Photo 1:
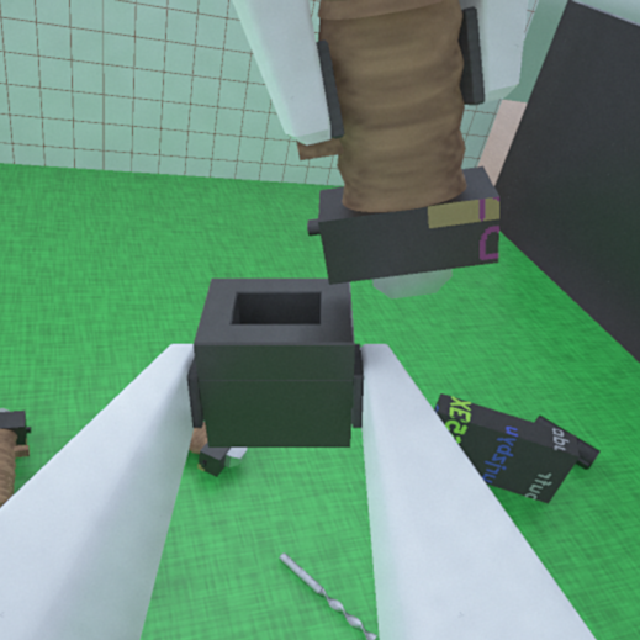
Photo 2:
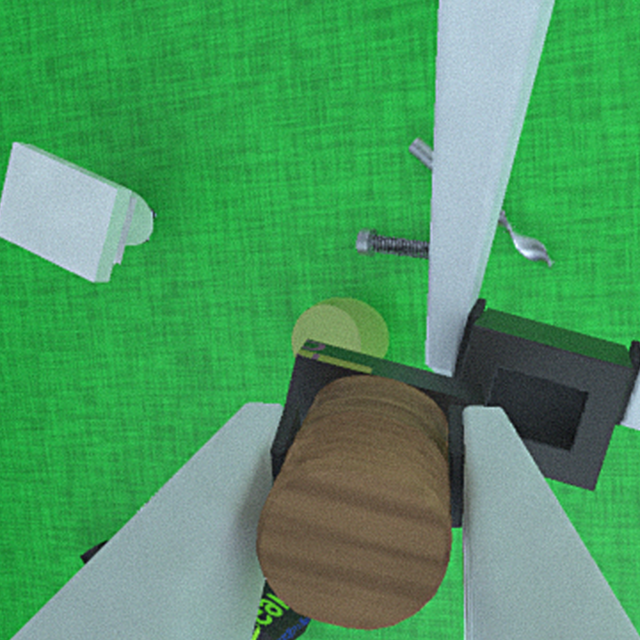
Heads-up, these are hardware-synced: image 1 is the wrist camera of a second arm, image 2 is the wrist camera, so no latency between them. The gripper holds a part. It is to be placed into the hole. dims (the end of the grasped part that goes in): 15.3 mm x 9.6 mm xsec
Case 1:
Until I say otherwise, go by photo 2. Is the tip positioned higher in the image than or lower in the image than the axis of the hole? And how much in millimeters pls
Higher, 3.3 mm
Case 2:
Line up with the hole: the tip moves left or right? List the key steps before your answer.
Tip at (387, 390), hole at (534, 409)
Gap along the axis ≈ 2.2 mm
Pushed straight in, it lands at (389, 387)
Its miss has a component of 144.8 px left
Scale that way ≈ 5.27 px/mm
Offset = 144.8 / 5.27 = 27.5 mm
=> Right
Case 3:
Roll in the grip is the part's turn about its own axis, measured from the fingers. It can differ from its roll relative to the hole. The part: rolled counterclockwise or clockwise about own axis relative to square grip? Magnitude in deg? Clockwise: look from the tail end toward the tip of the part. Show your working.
Across its tip, its midline runs from (364, 384) to (410, 396)
Square in the fingers, that would run from (363, 389) to (410, 390)
So it's rolled about 14° clockwise
=> Clockwise, 14°
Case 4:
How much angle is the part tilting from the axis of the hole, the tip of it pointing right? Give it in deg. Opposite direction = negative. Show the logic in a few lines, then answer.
Tip at (387, 390)
50 mm back along its center line: (367, 482)
If it were straight, that would be at (309, 465)
The difference has a component of 55.7 px right
At about 7.25 px/mm, that's 55.7 / 7.25 = 7.7 mm
Its tail end leans asin(7.7 / 50) = 9° that way, so its tip points left
=> -9
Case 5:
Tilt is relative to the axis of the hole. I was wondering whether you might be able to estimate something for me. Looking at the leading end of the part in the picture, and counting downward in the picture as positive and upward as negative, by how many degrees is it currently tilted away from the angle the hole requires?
-3°
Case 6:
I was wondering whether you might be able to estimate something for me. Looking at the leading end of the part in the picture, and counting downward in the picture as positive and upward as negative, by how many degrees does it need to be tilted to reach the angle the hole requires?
+3°
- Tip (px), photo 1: (411, 288)
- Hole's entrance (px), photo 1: (277, 307)
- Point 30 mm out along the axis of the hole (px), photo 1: (270, 161)
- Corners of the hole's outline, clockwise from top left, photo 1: (237, 292), (320, 292), (320, 323), (231, 323)
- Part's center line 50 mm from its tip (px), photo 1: (388, 18)
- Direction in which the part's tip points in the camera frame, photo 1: [0.16, 0.79, 0.59]
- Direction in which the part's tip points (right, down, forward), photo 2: [-0.01, -0.28, 0.96]
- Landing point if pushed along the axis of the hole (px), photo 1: (411, 298)
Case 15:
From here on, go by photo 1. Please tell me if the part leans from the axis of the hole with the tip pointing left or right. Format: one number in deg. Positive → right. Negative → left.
9
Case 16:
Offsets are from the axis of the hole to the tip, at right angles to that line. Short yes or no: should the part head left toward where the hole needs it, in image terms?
Yes
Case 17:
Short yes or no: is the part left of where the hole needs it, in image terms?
No
